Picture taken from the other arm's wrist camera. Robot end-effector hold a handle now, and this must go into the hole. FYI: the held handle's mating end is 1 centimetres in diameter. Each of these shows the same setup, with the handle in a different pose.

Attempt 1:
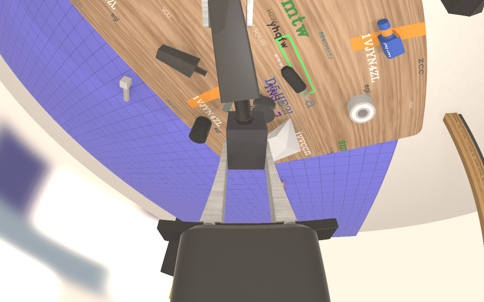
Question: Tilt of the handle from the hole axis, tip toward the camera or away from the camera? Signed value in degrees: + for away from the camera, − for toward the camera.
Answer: 0

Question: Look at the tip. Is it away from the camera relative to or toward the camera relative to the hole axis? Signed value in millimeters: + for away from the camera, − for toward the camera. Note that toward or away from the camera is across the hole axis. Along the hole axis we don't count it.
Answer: -2

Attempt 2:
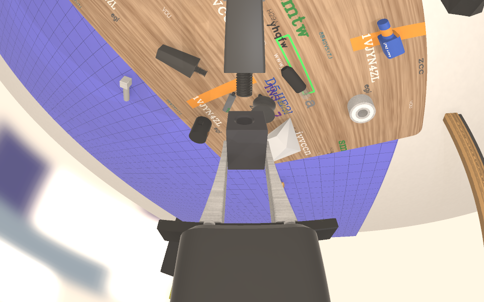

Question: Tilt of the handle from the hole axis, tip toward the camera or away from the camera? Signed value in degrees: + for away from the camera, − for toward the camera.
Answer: 0

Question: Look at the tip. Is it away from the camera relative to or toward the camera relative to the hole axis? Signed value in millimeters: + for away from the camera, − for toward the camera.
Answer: 0

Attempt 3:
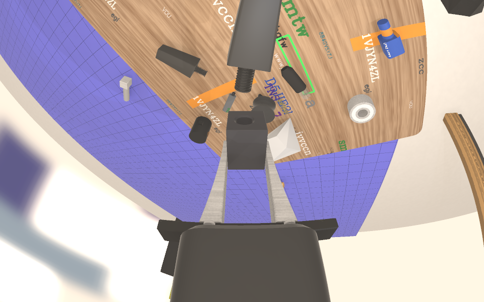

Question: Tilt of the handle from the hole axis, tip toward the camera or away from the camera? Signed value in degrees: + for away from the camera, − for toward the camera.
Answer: 5

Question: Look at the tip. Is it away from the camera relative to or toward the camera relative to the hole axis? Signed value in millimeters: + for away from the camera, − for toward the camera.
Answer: -5

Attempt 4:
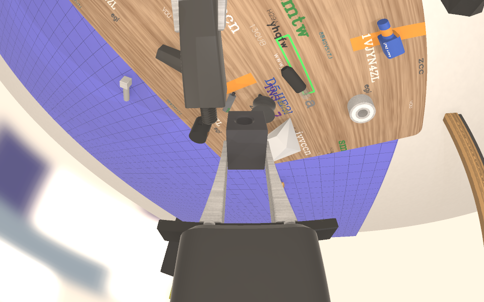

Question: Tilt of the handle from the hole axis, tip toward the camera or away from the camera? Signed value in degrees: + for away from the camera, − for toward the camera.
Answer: 9

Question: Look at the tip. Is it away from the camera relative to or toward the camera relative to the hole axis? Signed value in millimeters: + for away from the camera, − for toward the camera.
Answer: -2

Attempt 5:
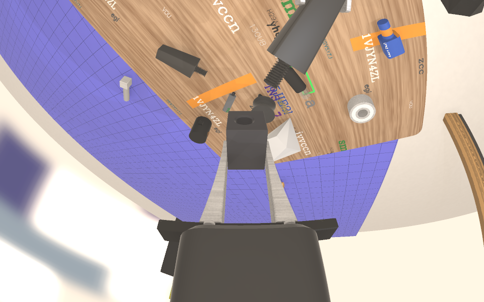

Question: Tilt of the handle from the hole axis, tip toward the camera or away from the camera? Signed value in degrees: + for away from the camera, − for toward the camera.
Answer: -6

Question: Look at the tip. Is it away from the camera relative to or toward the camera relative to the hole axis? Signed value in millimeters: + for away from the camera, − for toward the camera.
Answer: 2

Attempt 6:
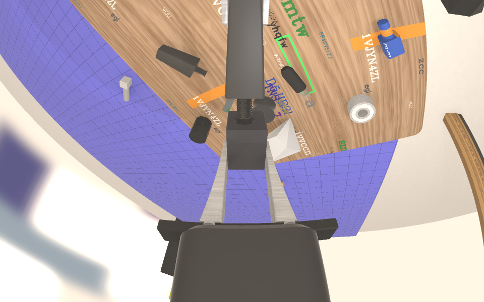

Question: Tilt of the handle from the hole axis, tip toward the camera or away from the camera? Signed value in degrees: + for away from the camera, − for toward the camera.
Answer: 0

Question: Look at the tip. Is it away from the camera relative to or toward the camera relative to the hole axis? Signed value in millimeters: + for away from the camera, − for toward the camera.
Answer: 0

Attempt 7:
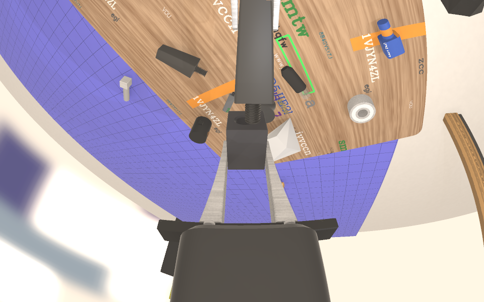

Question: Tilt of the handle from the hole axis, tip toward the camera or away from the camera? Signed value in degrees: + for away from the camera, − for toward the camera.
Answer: 0

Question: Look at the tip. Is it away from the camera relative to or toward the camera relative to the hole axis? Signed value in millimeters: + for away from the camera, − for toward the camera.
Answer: -2

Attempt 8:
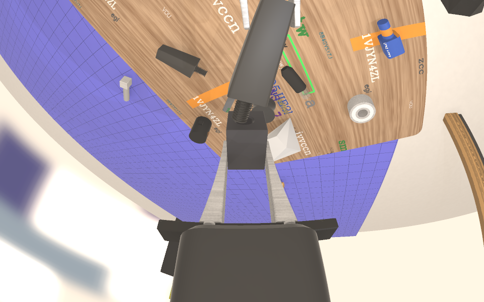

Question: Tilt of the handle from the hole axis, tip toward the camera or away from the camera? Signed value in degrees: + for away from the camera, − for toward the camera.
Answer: 0

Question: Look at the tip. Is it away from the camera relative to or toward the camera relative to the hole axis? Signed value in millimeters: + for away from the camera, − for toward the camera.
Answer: -6
